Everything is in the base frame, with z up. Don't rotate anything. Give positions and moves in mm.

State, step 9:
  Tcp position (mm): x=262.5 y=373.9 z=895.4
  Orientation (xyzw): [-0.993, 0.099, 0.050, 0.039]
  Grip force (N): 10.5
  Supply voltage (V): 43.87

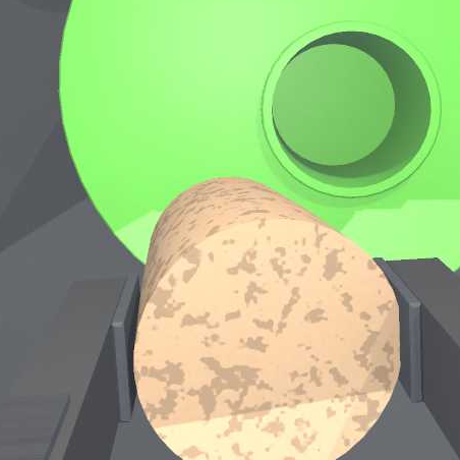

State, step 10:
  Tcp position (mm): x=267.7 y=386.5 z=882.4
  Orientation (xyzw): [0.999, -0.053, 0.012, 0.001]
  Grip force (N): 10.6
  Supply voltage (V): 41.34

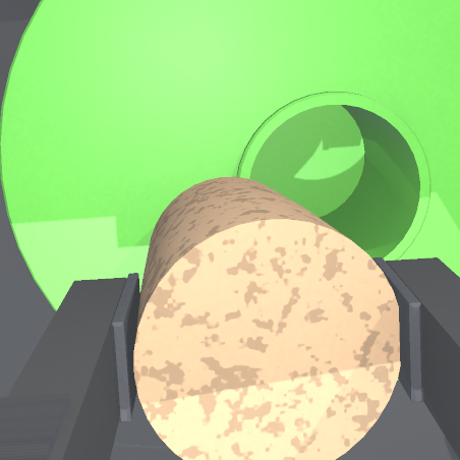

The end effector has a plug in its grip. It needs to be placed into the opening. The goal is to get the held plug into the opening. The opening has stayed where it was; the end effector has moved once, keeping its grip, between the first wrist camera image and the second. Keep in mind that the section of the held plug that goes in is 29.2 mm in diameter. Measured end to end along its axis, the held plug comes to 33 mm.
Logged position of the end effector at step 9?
x=262.5 y=373.9 z=895.4

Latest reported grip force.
10.6 N
